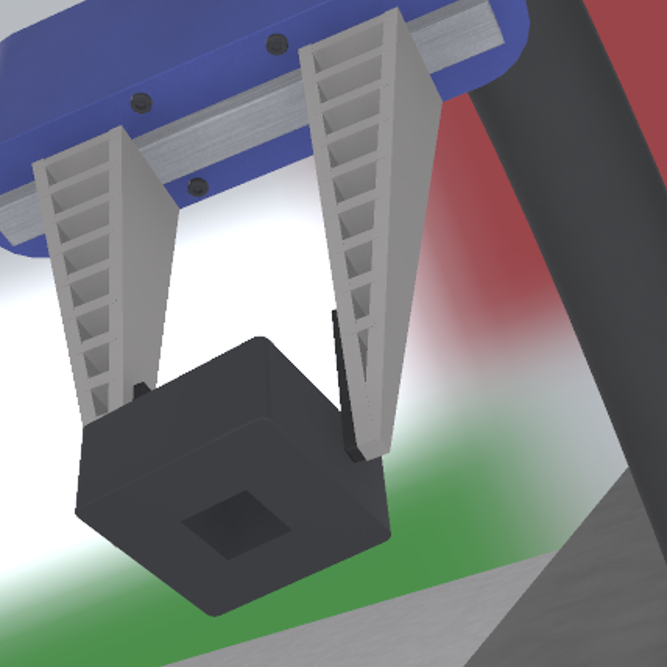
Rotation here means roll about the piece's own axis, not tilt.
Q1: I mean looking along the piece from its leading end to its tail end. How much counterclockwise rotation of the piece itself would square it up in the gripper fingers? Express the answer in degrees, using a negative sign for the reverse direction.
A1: -8.6

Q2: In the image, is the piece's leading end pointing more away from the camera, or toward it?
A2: toward
